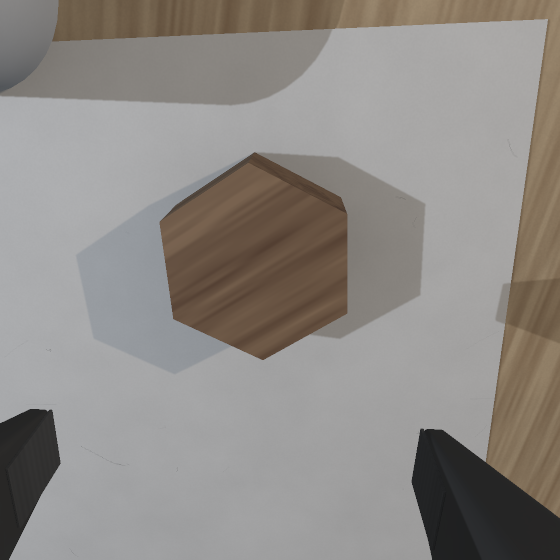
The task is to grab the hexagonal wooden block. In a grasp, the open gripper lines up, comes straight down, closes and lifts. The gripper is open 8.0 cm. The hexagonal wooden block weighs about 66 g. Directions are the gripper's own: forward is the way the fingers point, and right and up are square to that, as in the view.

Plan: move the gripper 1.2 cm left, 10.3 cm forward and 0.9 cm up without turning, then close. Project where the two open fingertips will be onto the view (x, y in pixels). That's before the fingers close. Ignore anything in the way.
(136, 251) and (332, 260)

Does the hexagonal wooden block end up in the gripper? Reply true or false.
false
